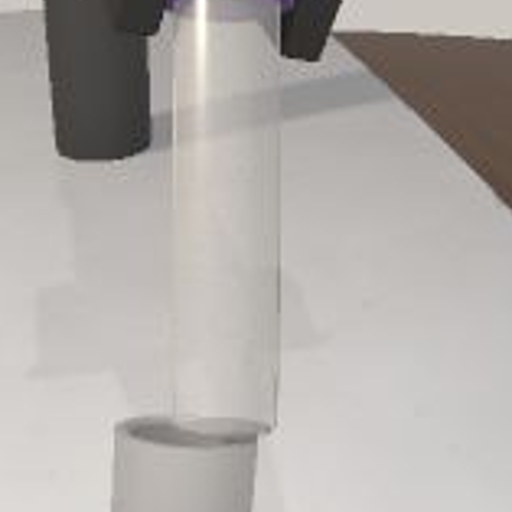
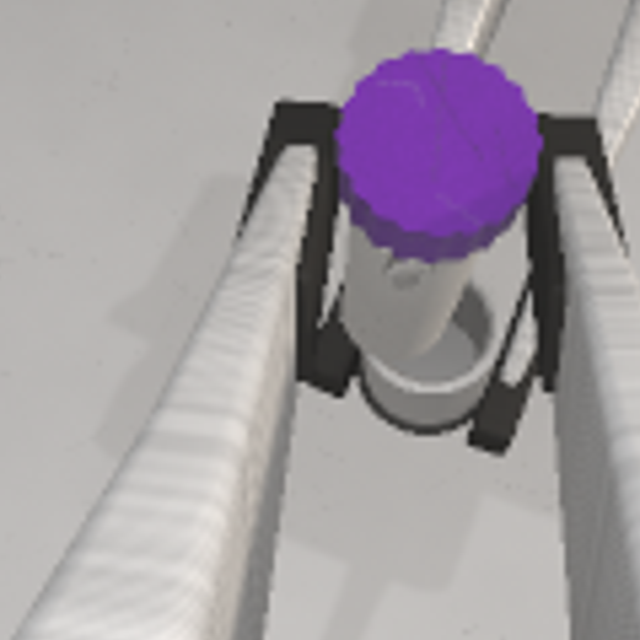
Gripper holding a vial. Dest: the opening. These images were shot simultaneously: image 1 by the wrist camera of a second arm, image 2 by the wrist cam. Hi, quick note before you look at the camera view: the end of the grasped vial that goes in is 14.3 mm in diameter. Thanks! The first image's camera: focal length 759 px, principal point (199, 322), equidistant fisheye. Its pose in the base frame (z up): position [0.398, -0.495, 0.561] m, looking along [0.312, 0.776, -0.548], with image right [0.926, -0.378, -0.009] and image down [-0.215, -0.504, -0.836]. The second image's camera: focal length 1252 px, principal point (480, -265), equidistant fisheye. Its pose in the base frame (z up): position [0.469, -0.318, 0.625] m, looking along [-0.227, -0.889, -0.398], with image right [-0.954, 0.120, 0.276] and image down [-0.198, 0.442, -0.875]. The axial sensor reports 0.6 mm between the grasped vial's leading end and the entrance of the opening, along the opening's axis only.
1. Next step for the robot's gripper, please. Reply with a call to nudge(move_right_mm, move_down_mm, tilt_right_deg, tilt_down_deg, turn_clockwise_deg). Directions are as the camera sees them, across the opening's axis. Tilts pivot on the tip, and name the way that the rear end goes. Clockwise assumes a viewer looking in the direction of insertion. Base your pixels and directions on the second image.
nudge(5.0, 1.5, -4, 0, 0)
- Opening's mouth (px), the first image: (186, 430)
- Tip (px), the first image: (224, 428)
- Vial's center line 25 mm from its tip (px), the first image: (226, 244)
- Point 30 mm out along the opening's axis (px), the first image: (200, 209)
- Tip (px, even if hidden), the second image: (394, 311)
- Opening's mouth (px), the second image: (431, 323)
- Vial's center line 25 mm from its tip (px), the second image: (407, 264)
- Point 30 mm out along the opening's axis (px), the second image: (437, 267)
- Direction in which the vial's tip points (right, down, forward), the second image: [-0.12, 0.63, 0.77]
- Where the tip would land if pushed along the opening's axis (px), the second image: (394, 312)
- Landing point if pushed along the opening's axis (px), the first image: (224, 432)
